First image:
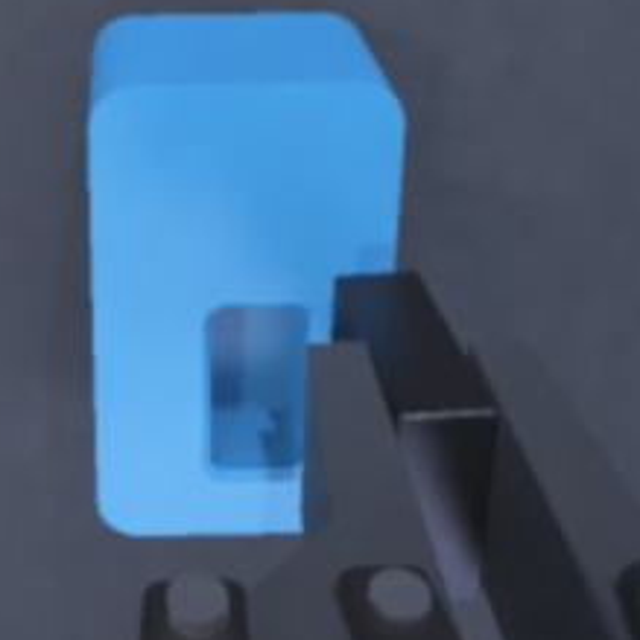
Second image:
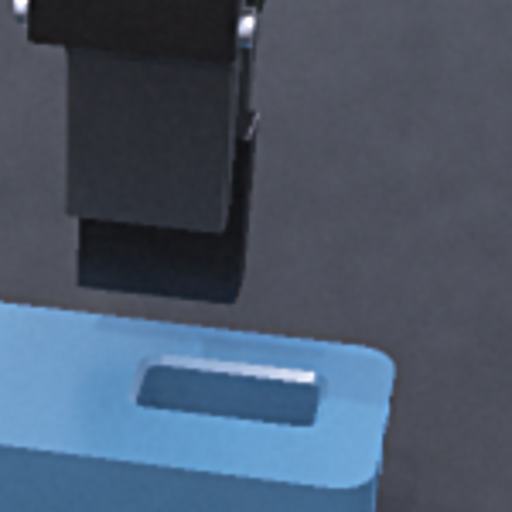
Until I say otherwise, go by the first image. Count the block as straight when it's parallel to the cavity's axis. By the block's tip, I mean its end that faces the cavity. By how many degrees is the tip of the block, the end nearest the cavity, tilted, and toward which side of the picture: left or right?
3° to the left
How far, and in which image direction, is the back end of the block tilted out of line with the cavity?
3° to the right
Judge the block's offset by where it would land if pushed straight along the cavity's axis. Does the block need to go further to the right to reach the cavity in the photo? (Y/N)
N
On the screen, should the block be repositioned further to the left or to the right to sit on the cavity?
It should be repositioned further to the left.
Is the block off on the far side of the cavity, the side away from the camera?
No
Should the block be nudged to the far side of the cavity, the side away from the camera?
Yes
